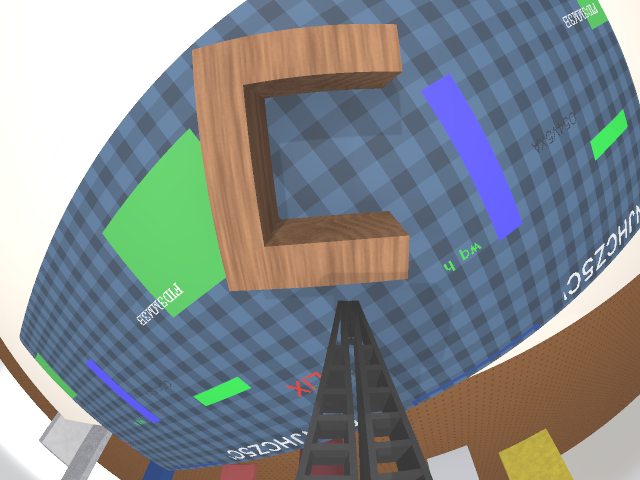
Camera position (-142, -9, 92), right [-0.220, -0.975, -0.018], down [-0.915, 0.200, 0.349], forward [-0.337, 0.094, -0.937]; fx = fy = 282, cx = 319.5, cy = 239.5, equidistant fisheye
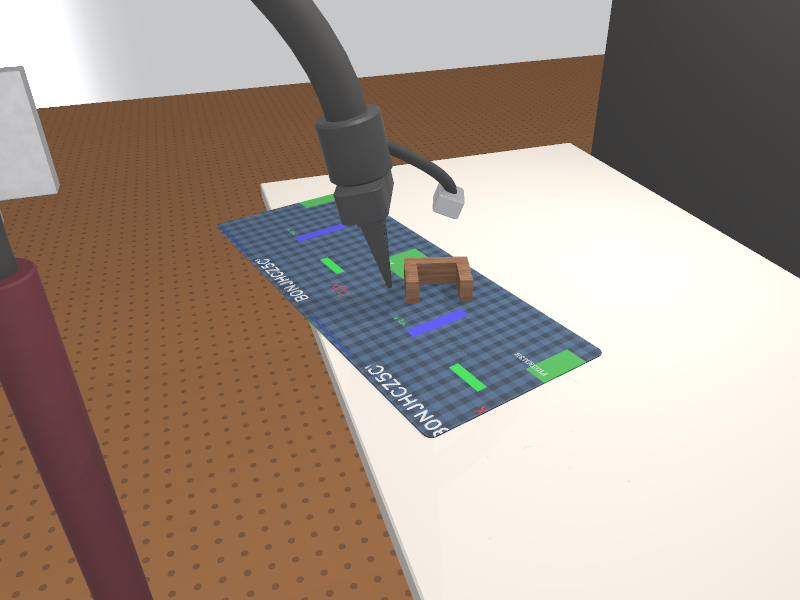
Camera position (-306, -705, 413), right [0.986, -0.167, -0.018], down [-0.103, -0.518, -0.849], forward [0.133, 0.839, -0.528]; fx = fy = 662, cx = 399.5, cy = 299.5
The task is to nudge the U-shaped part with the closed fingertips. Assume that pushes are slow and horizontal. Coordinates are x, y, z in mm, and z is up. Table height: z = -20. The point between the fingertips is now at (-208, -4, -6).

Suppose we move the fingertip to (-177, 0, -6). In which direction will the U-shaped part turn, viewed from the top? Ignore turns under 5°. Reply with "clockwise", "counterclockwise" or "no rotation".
no rotation

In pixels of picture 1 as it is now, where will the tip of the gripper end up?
(320, 238)

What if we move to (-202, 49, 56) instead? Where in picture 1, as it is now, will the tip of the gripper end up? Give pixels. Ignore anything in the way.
(169, 428)

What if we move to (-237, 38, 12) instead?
(267, 394)

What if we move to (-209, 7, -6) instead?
(323, 311)

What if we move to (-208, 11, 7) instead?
(311, 330)
